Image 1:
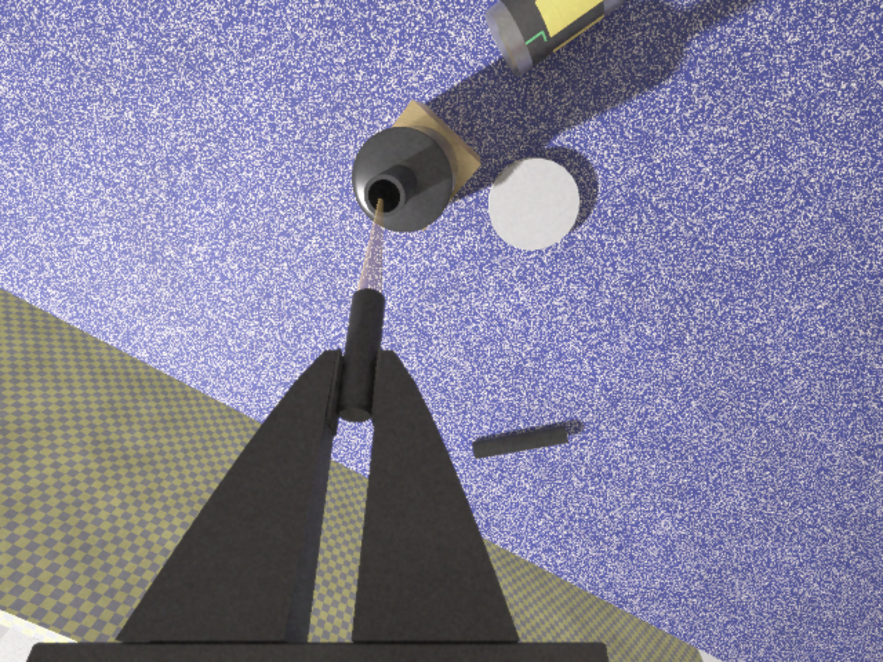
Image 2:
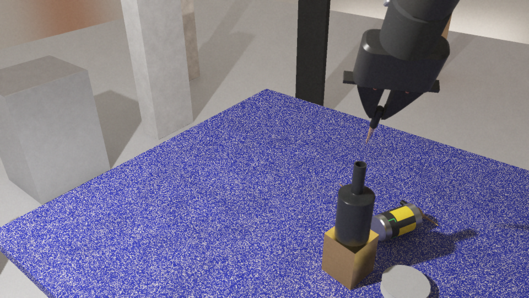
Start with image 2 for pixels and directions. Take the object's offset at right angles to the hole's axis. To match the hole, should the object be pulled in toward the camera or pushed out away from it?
Pulled in
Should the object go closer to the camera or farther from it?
Closer
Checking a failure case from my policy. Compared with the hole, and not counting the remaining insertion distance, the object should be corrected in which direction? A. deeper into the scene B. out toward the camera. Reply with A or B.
B
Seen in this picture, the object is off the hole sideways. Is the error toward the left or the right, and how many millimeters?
Toward the right, 4 mm
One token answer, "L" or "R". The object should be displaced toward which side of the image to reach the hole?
L
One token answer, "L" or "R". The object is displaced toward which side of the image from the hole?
R
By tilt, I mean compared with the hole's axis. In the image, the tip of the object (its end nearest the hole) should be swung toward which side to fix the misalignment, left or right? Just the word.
right
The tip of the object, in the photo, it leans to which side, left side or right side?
left
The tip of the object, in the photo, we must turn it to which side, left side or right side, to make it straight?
right
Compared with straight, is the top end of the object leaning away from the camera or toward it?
Toward
